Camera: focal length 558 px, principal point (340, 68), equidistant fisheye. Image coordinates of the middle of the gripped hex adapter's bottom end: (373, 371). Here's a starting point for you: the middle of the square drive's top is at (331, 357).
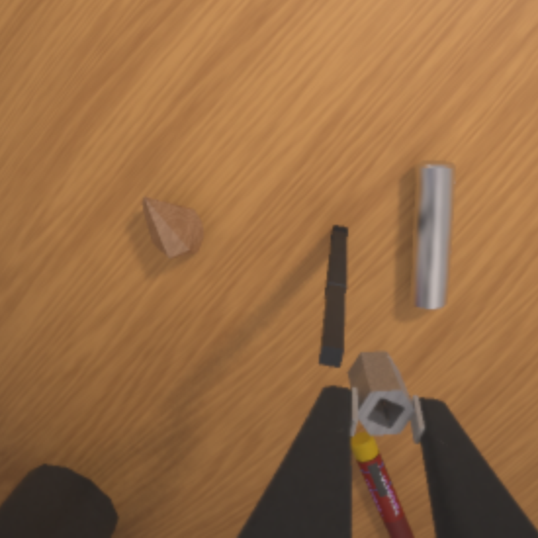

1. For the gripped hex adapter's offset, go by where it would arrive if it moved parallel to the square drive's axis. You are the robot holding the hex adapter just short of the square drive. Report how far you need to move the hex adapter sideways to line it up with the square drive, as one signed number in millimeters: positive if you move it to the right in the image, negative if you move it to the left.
-11 mm
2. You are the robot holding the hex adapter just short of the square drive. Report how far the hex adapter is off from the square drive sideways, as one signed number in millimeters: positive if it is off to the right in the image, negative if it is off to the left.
+11 mm
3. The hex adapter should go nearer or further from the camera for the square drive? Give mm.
Nearer, 2 mm.
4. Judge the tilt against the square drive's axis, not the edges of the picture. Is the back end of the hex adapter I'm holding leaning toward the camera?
Yes.
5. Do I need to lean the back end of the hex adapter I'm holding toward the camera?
No.
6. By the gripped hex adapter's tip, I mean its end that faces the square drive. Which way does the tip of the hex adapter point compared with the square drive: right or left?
Left
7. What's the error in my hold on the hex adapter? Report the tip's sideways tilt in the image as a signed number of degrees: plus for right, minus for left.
-4°
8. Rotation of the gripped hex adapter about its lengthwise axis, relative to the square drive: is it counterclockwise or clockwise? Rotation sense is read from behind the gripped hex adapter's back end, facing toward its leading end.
Clockwise
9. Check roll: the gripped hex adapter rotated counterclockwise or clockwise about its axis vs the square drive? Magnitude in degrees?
19° clockwise
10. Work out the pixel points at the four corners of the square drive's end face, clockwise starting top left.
(322, 345), (344, 349), (340, 368), (318, 364)
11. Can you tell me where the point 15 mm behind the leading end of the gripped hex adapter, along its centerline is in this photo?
(380, 394)
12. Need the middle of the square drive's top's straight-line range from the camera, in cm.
16.2 cm
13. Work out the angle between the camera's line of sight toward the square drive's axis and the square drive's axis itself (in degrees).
28
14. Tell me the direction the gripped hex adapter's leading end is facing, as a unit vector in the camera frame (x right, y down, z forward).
[-0.06, 0.12, 0.99]
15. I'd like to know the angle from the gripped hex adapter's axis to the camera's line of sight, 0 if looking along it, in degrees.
25
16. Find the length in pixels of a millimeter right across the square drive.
3.6
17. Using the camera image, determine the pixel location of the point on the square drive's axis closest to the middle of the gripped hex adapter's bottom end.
(330, 364)
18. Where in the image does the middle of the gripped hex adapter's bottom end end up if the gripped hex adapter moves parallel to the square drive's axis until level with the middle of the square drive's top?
(372, 363)
